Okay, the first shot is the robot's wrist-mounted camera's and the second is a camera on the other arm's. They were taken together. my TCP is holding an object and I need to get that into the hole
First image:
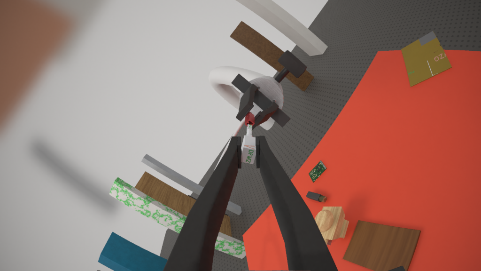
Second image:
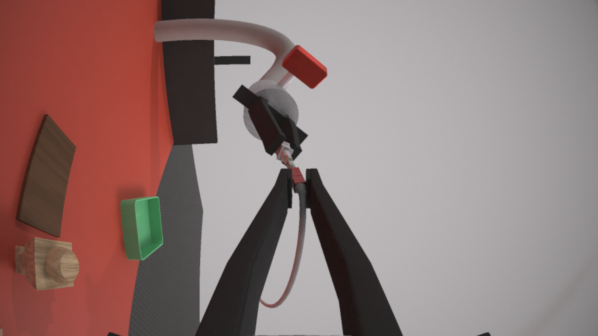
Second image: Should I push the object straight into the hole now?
Not yet. Twist the object 26 degrees clockwise, as seen from its back end. Then guide it straight in.
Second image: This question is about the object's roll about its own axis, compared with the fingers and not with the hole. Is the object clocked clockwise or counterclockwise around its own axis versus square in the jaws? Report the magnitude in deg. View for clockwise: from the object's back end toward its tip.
Hard to tell from this view: probably between 47 degrees clockwise and 5 degrees clockwise. A closer look or another angle would help.
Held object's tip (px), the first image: [249, 126]
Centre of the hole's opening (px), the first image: [249, 123]
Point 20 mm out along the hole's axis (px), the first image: [249, 132]
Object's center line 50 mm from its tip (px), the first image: [248, 154]
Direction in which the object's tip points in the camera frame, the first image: [0.05, -0.47, 0.88]
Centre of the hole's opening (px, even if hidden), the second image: [293, 172]
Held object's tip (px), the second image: [292, 168]
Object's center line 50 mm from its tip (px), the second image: [281, 148]
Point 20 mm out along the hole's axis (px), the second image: [289, 161]
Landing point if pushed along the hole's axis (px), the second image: [293, 172]
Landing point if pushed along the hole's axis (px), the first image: [249, 123]
